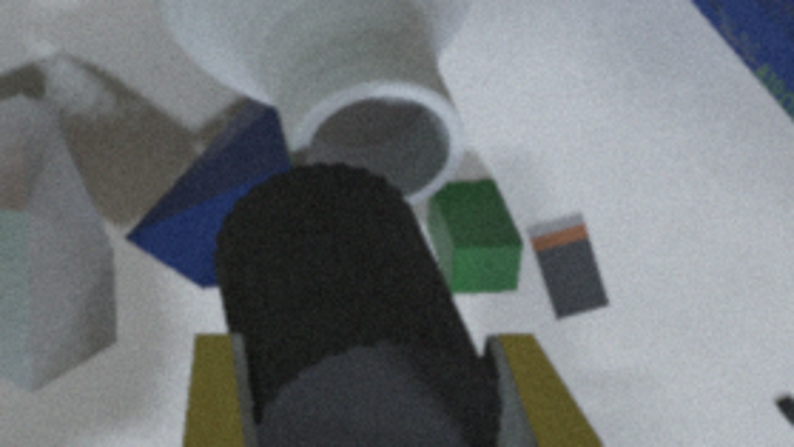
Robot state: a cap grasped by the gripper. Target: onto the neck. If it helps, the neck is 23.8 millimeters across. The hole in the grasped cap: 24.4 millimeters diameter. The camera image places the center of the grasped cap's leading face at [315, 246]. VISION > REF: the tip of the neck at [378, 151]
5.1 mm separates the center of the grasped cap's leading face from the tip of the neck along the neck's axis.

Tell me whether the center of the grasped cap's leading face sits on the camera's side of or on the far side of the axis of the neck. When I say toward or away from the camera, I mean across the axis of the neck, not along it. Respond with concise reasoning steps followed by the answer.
Leading end at [315, 246], neck at [378, 151]
Gap along the axis ≈ 5.1 mm
Pushed straight on, it lands at [308, 215]
Its miss has a component of 46.4 px away from the camera
Scale that way ≈ 5.34 px/mm
Offset = 46.4 / 5.34 = 8.7 mm
Answer: far side
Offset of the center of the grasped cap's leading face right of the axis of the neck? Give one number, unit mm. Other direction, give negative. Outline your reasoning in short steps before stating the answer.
Leading end at [315, 246], neck at [378, 151]
Gap along the axis ≈ 5.1 mm
Pushed straight on, it lands at [308, 215]
Its miss has a component of 85.1 px left
Scale that way ≈ 7.3 px/mm
Offset = 85.1 / 7.3 = 11.7 mm
Answer: -11.7
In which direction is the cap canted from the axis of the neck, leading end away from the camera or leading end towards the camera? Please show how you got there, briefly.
If it were straight, the cap would be seen about 51° from end-on
It's seen about 47° from end-on
Its tail end leans 51 - 47 = 4° towards the camera, so its leading end points away from the camera
Answer: away
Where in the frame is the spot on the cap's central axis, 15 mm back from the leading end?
[347, 344]
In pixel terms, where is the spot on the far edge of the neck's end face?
[394, 210]
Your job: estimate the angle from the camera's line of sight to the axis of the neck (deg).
48
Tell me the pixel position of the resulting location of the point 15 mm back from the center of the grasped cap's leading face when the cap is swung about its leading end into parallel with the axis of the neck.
[340, 353]
